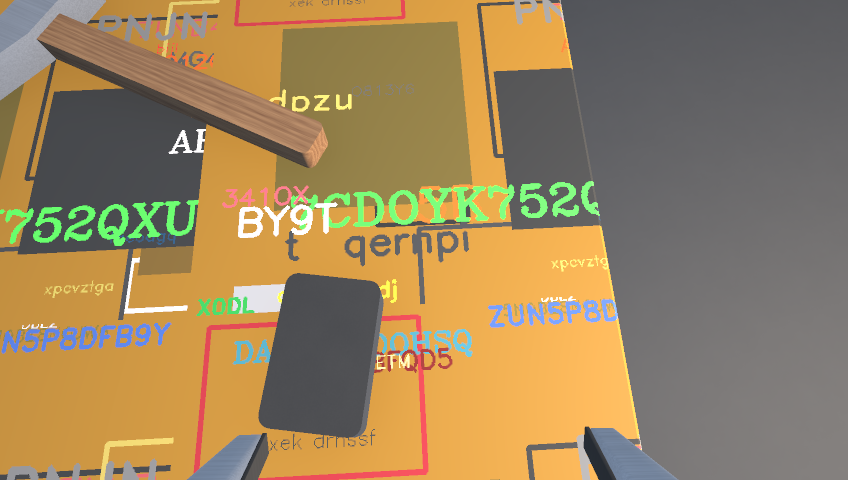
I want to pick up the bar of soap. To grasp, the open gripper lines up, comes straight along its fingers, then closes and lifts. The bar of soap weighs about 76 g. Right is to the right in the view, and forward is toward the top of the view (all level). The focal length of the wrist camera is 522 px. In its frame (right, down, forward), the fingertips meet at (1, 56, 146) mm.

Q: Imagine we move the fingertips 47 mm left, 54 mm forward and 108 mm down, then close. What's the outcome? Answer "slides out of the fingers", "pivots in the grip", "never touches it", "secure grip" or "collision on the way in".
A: never touches it
